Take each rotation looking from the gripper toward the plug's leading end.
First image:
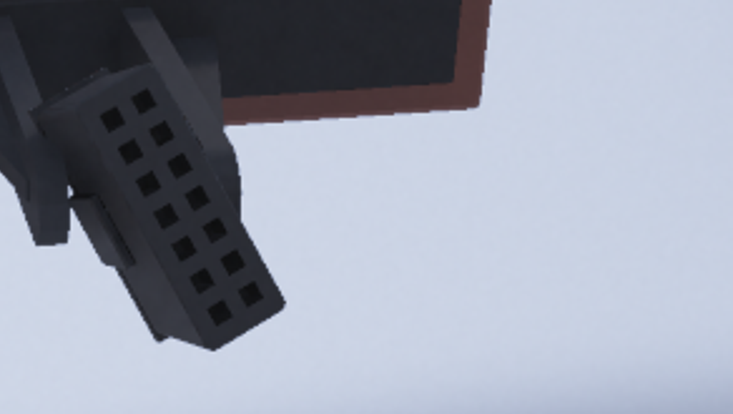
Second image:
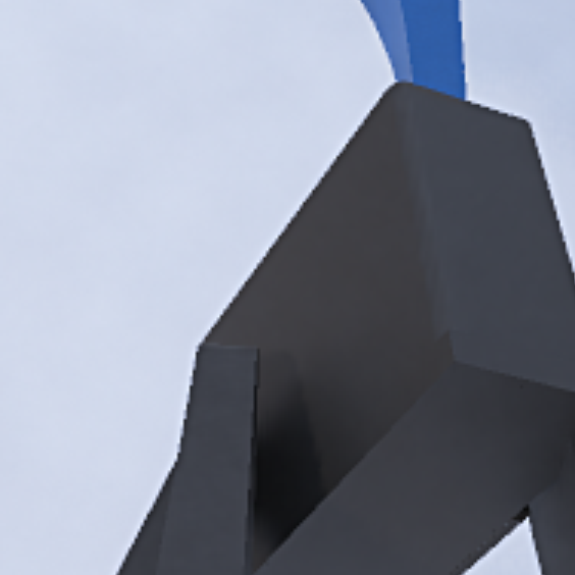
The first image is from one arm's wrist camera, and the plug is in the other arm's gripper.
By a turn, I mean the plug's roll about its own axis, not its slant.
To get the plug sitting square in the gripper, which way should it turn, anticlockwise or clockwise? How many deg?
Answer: anticlockwise, 26°
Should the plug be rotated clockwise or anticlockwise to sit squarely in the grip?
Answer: anticlockwise
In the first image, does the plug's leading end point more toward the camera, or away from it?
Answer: toward
